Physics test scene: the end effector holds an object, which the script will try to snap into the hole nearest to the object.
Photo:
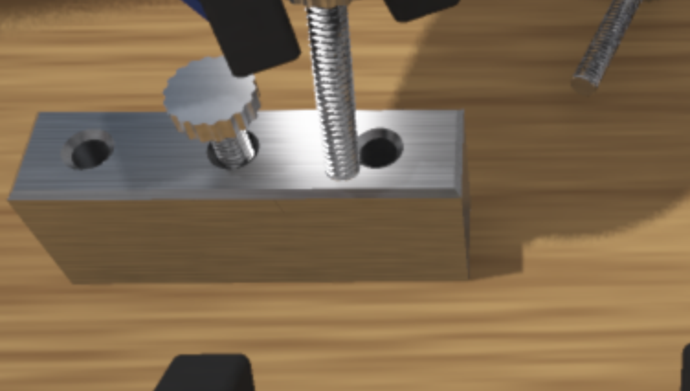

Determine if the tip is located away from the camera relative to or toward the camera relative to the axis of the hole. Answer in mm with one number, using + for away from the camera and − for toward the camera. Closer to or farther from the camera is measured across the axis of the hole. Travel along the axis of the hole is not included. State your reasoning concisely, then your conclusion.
Tip at (342, 170), hole at (377, 147)
Gap along the axis ≈ 2.7 mm
Pushed straight in, it lands at (345, 179)
Its miss has a component of 24.3 px toward the camera
Scale that way ≈ 4.7 px/mm
Offset = 24.3 / 4.7 = 5.2 mm
Answer: -5.2

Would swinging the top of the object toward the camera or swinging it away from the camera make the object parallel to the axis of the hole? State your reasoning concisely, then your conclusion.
If it were straight, the object would be seen about 38° from end-on
It's seen about 47° from end-on
Its top leans 47 - 38 = 9° away from the camera, so its tip points toward the camera
Answer: toward

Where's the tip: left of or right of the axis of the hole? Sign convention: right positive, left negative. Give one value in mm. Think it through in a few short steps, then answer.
Tip at (342, 170), hole at (377, 147)
Gap along the axis ≈ 2.7 mm
Pushed straight in, it lands at (345, 179)
Its miss has a component of 38.9 px left
Scale that way ≈ 5.99 px/mm
Offset = 38.9 / 5.99 = 6.5 mm
Answer: -6.5
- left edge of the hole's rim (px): (359, 151)
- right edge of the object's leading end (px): (360, 167)
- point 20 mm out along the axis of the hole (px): (361, 67)
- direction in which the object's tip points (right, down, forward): [-0.07, 0.69, 0.72]
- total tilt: 11 degrees
